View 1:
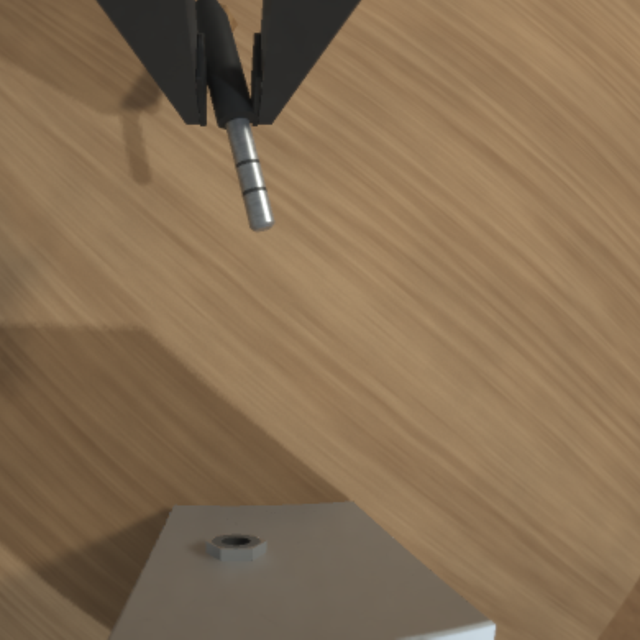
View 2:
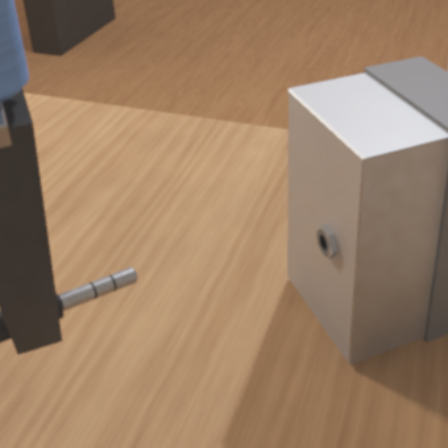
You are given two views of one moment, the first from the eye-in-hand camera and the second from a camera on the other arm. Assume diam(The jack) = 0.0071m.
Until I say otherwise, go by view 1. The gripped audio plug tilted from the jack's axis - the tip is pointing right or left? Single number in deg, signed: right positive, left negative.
12
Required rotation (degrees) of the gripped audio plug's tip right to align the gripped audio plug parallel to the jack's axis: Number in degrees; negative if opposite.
-12
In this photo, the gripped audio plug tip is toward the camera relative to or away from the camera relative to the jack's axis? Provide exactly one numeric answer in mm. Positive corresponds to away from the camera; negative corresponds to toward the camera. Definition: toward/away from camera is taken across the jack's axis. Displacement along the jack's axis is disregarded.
-5.6
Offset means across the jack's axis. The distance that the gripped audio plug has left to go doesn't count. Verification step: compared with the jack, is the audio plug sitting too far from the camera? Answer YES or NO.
NO
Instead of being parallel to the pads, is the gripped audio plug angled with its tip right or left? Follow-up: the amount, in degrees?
right, 13°
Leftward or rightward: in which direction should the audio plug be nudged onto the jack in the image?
Leftward
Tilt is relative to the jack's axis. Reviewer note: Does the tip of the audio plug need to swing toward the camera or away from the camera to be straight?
The tip needs to swing 4° toward the camera.
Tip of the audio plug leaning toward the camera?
No
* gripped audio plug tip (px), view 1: (263, 229)
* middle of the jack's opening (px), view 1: (236, 541)
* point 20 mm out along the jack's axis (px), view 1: (236, 464)
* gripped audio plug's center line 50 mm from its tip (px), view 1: (220, 58)
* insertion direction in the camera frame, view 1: [0.00, 0.96, -0.27]
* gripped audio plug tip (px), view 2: (135, 274)
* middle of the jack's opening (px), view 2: (323, 242)
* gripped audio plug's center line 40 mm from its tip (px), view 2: (29, 315)
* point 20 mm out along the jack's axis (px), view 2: (279, 255)
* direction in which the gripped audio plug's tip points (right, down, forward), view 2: [0.80, -0.24, 0.56]
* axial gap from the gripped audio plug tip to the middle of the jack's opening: 77.2 mm
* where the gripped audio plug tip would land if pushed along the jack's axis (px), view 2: (316, 222)
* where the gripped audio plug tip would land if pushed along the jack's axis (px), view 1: (265, 547)
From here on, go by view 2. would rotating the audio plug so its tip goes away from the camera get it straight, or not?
no
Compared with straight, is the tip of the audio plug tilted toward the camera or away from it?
The tip is tilted 12° away from the camera.
